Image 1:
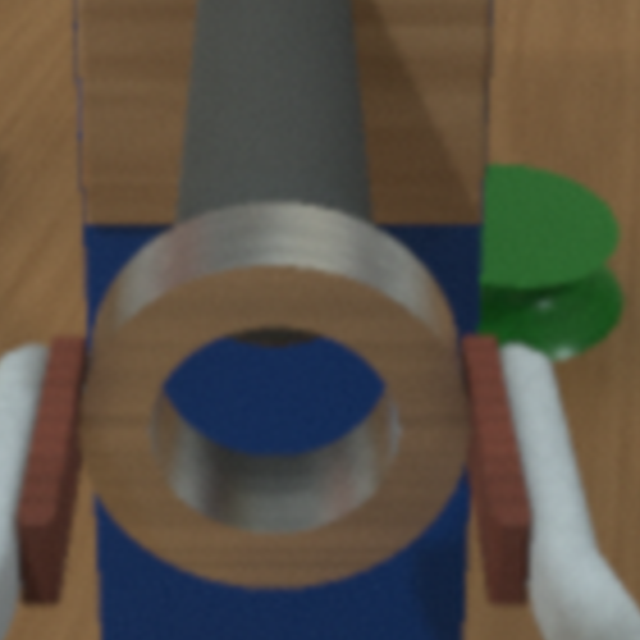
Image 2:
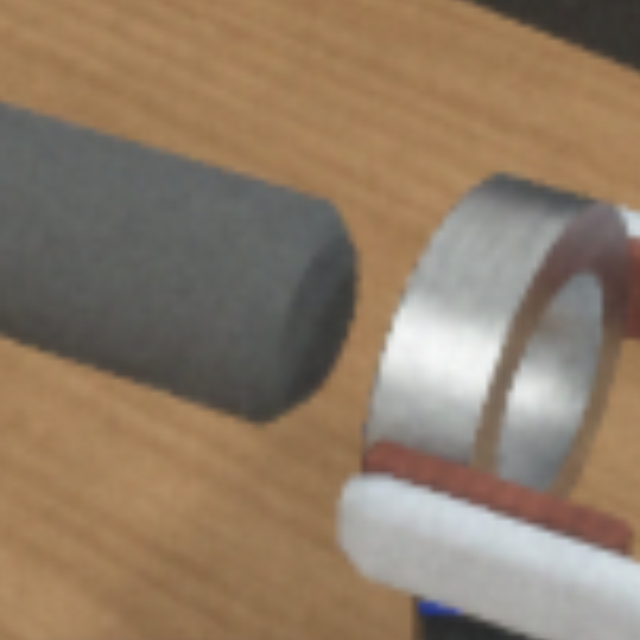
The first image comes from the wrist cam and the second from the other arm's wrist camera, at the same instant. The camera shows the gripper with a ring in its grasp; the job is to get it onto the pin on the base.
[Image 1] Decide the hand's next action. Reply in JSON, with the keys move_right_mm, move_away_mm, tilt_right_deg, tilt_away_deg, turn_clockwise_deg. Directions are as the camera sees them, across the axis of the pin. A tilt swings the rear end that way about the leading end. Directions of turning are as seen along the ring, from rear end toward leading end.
{"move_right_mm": 0.0, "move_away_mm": 0.0, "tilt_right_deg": 0, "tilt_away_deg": 0, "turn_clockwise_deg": 0}
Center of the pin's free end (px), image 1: (274, 276)
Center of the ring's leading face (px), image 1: (274, 359)
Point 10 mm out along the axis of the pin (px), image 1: (274, 367)
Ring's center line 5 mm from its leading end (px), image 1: (274, 410)
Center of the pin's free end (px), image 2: (319, 321)
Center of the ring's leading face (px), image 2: (448, 362)
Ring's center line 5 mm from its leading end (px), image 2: (521, 385)
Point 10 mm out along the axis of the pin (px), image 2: (459, 366)
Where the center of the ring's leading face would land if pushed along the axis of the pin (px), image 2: (319, 321)
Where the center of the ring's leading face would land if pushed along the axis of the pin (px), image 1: (274, 276)
